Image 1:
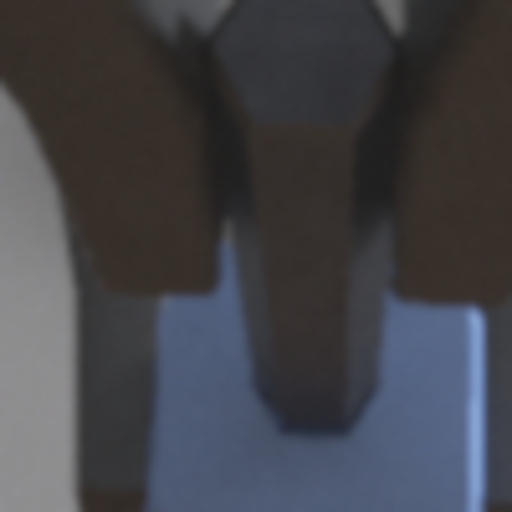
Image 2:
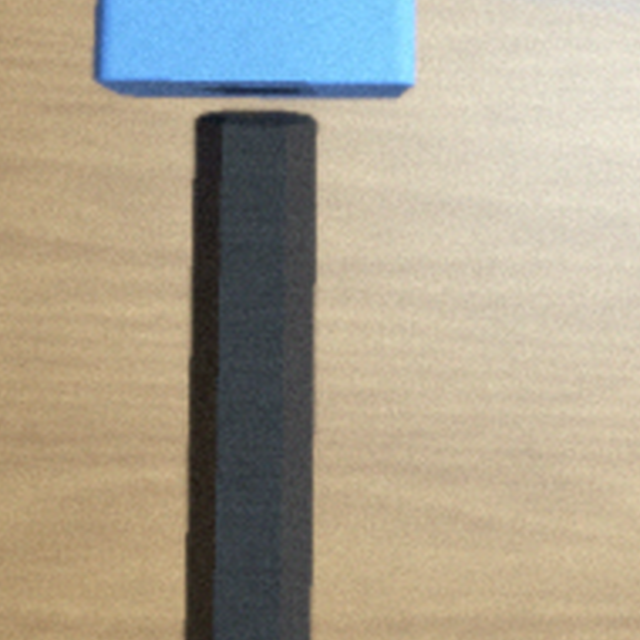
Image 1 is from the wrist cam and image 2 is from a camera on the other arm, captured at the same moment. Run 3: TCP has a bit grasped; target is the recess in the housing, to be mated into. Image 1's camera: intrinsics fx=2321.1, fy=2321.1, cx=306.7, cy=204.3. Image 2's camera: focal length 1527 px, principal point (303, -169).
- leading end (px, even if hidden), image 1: (315, 370)
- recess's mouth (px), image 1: (315, 380)
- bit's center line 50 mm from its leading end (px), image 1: (308, 175)
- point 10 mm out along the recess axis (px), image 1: (315, 333)
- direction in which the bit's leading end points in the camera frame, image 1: [0.01, 0.28, 0.96]
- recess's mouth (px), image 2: (256, 90)
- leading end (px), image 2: (255, 113)
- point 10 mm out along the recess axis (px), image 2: (253, 222)
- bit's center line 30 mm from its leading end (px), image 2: (249, 513)
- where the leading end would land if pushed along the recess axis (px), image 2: (256, 90)
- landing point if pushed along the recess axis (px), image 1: (315, 378)

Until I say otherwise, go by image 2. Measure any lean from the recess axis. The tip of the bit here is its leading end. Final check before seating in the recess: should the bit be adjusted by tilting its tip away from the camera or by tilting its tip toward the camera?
It should be adjusted by tilting its tip 7° away from the camera.

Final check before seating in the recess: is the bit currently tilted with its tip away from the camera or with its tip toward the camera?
It is tilted with its tip 7° toward the camera.

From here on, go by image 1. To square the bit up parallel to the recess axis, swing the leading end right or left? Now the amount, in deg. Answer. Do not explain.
0°

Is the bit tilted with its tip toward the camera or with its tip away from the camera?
It's tilted 7° with its tip away from the camera.

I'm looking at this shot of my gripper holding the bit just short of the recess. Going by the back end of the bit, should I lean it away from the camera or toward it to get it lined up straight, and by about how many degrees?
Away from the camera, 7°
